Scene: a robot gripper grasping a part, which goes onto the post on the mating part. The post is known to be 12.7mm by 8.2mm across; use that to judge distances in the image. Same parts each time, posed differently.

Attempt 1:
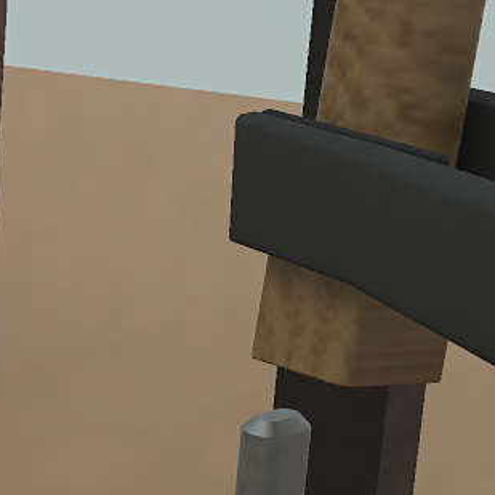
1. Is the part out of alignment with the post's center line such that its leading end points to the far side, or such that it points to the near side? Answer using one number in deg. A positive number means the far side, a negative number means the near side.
-7

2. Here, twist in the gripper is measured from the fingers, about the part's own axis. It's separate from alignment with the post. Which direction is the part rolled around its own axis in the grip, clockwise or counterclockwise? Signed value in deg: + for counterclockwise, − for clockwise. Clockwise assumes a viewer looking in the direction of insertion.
0

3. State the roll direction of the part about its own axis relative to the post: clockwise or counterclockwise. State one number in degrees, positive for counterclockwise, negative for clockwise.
0

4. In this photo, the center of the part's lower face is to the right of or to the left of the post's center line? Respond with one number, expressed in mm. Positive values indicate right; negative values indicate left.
9.9

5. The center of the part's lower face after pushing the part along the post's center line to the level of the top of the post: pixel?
(338, 435)

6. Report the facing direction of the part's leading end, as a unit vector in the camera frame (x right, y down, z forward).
[-0.13, 0.97, 0.19]

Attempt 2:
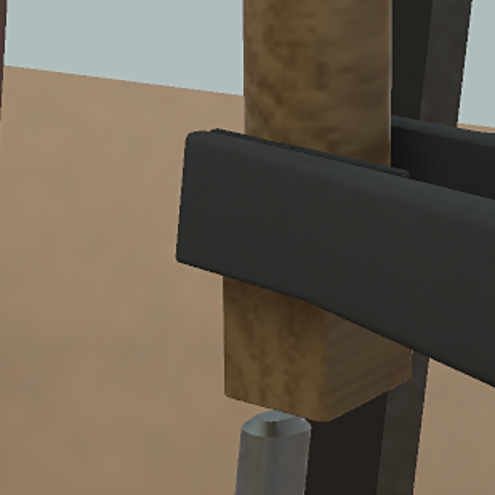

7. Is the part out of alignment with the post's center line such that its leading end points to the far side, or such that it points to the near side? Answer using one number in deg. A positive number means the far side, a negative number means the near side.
4

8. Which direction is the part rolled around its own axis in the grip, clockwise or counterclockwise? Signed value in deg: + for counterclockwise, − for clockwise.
0

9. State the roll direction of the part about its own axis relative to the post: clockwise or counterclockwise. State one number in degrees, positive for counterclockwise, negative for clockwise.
6

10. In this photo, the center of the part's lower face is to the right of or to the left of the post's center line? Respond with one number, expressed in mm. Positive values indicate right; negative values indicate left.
5.9

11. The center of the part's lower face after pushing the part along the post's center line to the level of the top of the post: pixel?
(313, 430)

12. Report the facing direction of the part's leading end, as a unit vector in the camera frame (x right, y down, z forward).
[0.07, 0.94, 0.34]

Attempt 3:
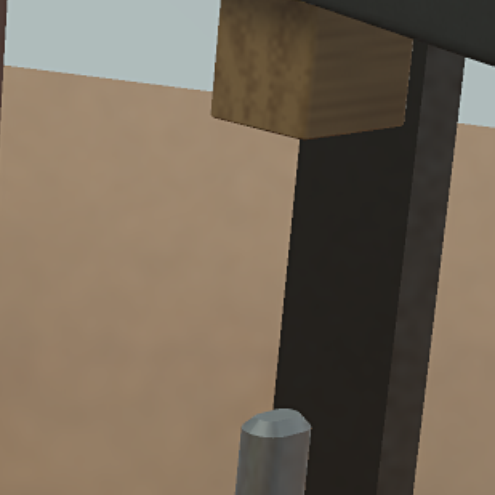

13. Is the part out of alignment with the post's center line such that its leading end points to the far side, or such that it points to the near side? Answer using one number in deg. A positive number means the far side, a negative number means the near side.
0

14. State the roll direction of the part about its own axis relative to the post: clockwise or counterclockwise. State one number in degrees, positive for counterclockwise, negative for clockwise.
0

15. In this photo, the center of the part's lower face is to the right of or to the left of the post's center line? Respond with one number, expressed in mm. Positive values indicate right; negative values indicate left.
0.0

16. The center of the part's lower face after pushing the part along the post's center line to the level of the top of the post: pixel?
(277, 415)

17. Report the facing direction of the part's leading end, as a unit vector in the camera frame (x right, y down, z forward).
[-0.04, 0.95, 0.30]

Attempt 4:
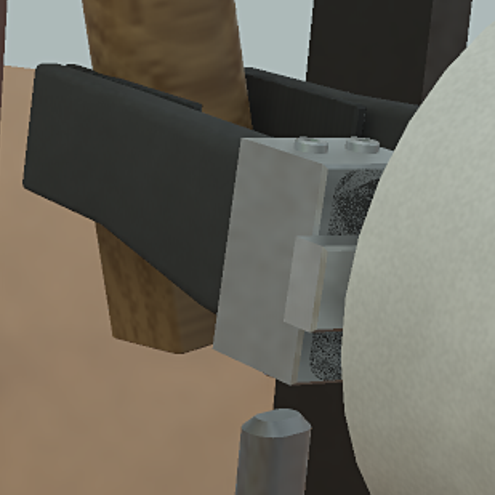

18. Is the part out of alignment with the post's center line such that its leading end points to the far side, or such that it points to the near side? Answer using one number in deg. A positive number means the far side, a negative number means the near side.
-1

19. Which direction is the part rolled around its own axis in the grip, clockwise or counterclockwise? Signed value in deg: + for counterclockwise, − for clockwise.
-1

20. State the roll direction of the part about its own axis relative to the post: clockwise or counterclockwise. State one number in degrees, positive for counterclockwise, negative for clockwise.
-11

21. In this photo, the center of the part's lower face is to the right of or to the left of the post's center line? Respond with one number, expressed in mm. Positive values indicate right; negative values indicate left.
-12.7

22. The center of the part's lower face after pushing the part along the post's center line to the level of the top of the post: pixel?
(198, 409)

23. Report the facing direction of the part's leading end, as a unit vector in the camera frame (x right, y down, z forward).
[0.17, 0.95, 0.25]
